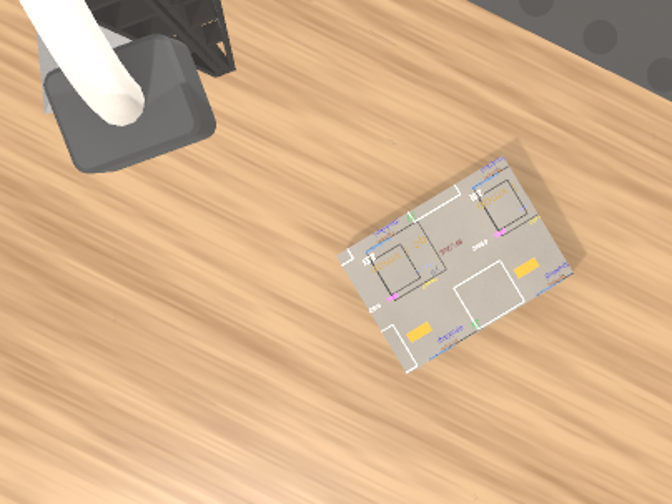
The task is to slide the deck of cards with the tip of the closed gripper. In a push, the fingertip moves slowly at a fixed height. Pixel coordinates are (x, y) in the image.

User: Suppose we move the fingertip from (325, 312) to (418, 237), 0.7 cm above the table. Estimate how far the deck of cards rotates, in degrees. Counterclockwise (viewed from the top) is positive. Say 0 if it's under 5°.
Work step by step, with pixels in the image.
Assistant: In the image, it goes mostly right.
The center of mass is at (455, 264).
The push's line passes above the center of mass.
Pushing right, above the center of mass, turns it clockwise.
Answer: -27
